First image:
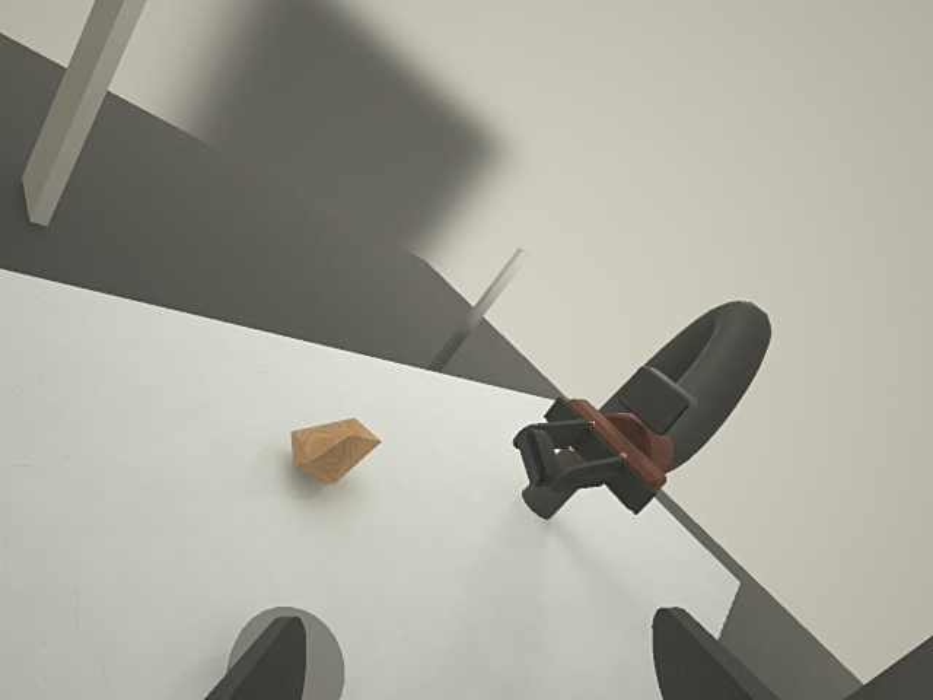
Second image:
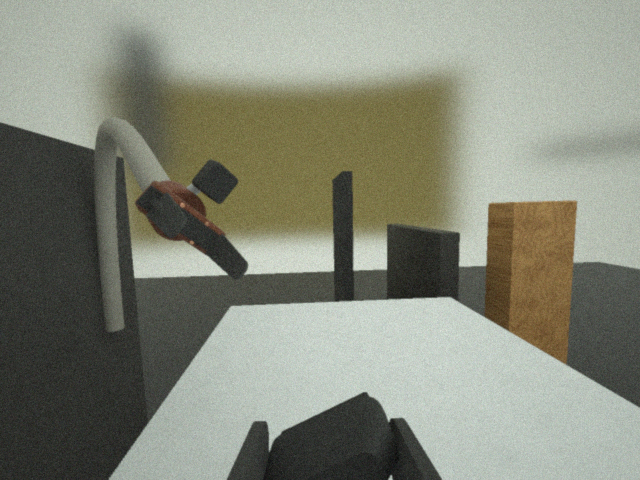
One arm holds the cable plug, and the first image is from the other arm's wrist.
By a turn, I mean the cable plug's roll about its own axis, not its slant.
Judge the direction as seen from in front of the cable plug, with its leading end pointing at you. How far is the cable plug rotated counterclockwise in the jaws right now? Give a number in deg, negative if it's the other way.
-25
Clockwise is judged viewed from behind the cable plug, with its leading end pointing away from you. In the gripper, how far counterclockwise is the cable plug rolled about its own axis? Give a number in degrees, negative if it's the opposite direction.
25
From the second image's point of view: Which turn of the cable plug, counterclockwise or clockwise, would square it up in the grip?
Clockwise
